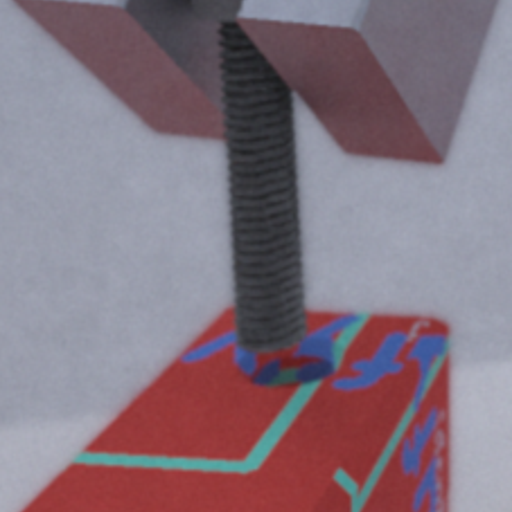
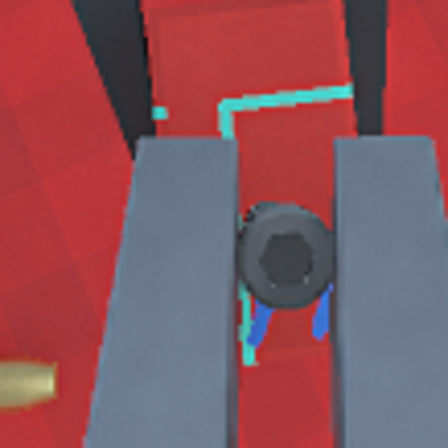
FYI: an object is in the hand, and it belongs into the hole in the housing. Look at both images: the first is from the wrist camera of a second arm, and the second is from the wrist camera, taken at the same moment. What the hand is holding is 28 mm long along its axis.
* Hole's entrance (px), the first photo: (292, 361)
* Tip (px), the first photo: (271, 338)
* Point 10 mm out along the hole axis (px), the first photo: (290, 230)
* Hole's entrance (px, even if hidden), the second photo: (266, 253)
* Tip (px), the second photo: (268, 227)
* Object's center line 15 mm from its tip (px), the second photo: (278, 243)
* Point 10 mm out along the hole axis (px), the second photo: (267, 266)
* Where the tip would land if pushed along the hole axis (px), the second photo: (268, 224)
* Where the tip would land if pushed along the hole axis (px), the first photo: (272, 377)
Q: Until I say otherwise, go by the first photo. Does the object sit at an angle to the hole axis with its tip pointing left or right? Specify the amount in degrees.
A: 2 degrees right
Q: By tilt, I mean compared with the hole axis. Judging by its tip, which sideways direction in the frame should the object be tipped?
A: Left
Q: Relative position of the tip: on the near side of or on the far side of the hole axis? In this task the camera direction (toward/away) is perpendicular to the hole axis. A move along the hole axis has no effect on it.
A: Near side
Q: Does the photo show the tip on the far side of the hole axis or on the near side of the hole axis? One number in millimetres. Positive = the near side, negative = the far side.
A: +2.2
